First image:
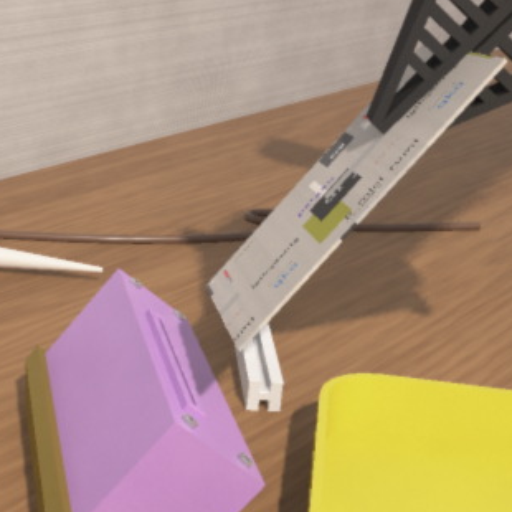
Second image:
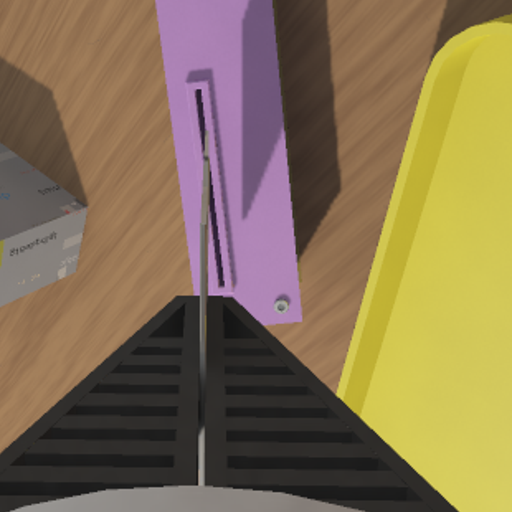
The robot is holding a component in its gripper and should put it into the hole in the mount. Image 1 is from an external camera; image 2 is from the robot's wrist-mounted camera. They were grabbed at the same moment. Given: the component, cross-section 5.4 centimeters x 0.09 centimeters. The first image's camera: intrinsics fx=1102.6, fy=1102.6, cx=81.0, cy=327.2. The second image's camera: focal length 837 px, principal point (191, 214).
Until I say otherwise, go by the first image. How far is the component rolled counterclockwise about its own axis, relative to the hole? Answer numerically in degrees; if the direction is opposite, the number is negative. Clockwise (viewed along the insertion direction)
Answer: -7
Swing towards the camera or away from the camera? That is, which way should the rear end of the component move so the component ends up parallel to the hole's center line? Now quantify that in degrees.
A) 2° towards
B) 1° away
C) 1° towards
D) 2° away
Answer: A
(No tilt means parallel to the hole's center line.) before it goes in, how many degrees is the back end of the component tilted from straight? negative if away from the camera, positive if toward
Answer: -2°
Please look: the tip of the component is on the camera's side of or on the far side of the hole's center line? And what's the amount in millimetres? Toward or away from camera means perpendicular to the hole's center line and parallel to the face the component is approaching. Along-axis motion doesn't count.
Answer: camera's side, 7.0 mm
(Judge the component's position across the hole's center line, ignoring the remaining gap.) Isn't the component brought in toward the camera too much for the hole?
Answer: Yes
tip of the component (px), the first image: (221, 316)
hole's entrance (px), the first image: (176, 356)
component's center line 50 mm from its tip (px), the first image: (357, 166)
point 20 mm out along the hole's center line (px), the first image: (226, 301)
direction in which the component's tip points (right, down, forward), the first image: [-0.64, 0.74, 0.22]
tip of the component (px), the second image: (206, 237)
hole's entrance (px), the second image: (210, 191)
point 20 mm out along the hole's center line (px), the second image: (209, 213)
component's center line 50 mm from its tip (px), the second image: (204, 310)
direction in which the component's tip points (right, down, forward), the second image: [0.02, -0.25, 0.97]
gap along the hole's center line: 17.4 mm
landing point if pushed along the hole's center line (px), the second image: (208, 217)
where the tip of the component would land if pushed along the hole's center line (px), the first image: (176, 365)
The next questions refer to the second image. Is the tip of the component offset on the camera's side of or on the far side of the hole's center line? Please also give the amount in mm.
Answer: far side, 7.2 mm
